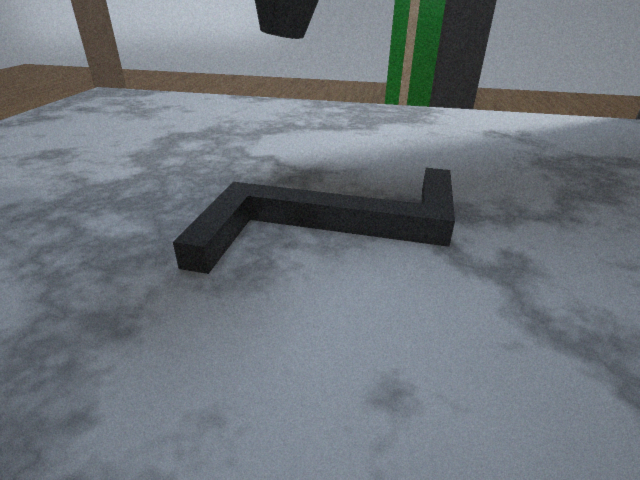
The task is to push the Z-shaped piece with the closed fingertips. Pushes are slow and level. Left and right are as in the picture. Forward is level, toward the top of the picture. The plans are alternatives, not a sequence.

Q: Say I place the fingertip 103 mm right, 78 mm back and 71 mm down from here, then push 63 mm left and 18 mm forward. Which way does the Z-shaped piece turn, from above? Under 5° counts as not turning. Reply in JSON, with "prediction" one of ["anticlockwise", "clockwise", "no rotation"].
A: {"prediction": "no rotation"}

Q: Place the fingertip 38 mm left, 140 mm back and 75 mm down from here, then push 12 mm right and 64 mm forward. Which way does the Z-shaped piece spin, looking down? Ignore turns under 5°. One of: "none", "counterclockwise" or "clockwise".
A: clockwise

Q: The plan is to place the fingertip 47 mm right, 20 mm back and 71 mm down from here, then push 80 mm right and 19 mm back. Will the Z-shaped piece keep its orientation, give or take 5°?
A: No.

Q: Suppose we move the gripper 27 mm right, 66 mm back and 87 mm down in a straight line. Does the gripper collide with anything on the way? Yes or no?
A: Yes

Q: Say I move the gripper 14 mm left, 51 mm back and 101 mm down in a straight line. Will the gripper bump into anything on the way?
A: Yes.

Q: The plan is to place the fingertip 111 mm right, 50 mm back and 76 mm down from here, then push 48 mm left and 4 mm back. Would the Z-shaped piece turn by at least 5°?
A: No.
